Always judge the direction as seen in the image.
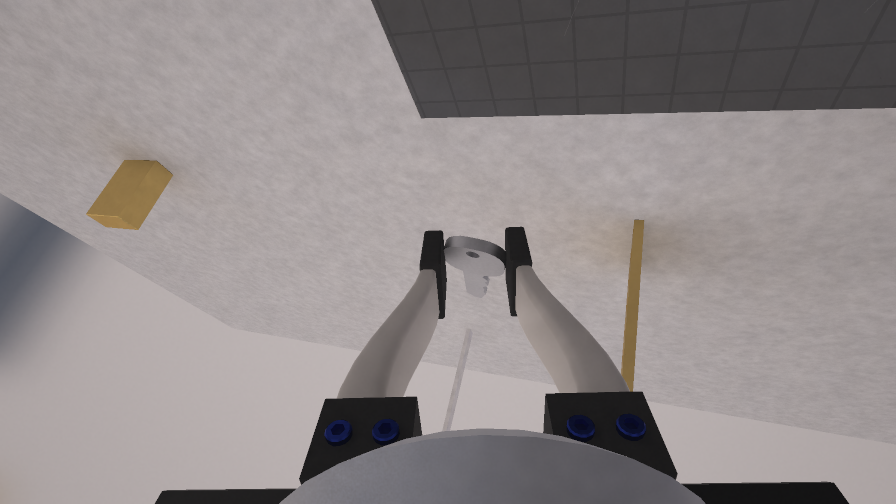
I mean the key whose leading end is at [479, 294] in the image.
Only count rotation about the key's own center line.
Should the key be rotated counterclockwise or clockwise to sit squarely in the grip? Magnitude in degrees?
16° counterclockwise
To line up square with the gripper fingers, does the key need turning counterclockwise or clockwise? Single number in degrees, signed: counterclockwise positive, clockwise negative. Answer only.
16
